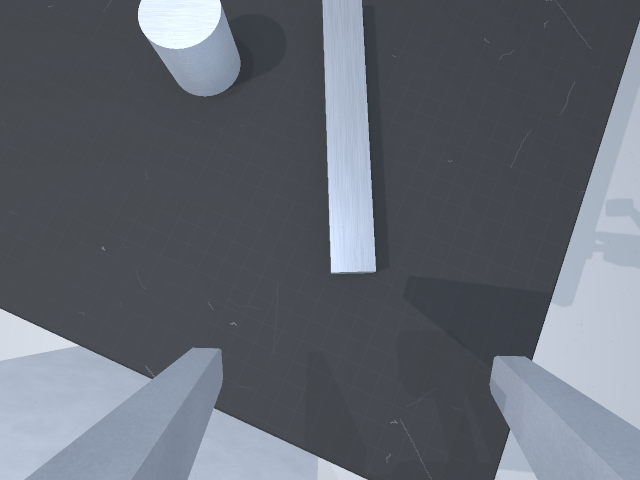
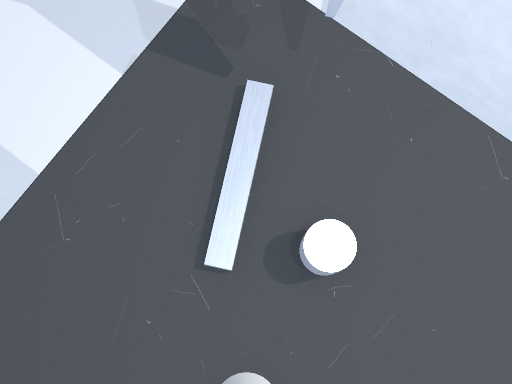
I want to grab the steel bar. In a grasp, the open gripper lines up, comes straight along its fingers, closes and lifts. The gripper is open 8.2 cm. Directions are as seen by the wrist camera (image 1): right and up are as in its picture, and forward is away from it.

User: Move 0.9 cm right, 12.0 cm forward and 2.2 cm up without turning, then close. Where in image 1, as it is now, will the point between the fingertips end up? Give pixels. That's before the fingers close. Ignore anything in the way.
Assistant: [351, 266]

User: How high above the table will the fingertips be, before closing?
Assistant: 1.0 cm

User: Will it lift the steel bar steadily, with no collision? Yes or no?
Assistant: No

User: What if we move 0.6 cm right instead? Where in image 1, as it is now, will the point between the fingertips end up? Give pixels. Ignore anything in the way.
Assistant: [375, 367]

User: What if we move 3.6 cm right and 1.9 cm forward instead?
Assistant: [451, 348]
